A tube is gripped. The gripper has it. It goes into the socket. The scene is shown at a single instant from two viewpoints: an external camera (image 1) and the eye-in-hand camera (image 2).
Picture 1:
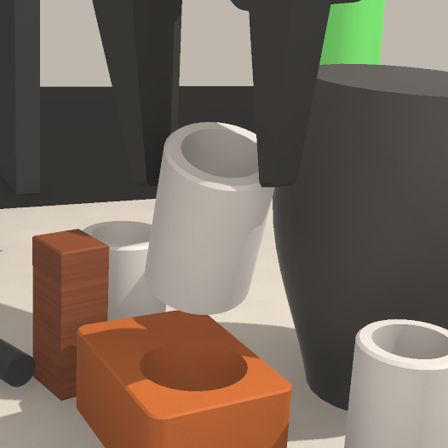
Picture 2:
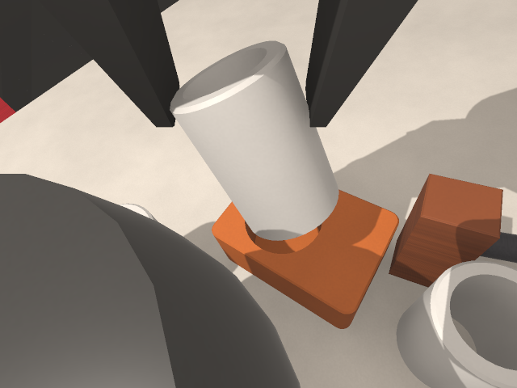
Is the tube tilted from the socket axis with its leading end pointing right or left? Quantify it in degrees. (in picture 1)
Left, 6 deg

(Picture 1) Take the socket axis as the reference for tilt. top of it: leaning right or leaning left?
right
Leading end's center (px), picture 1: (197, 277)
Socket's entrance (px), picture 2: (282, 217)
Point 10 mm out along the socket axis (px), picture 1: (195, 336)
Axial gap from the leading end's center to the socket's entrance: 25.9 mm
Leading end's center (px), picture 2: (290, 201)

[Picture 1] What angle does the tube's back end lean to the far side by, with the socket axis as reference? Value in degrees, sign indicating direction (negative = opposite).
-21
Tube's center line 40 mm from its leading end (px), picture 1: (218, 176)

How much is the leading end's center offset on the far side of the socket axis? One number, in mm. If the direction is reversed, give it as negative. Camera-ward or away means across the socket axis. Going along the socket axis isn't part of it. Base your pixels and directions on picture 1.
10.1
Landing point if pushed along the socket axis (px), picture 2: (295, 234)
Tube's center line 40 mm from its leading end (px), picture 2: (238, 101)
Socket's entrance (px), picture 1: (193, 365)
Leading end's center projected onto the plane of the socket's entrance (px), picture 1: (194, 351)
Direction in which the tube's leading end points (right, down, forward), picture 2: [0.42, 0.70, 0.58]

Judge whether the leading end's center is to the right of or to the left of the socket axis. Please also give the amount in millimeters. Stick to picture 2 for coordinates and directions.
Right, 4.0 mm

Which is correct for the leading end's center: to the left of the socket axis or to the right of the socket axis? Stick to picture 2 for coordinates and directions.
Right
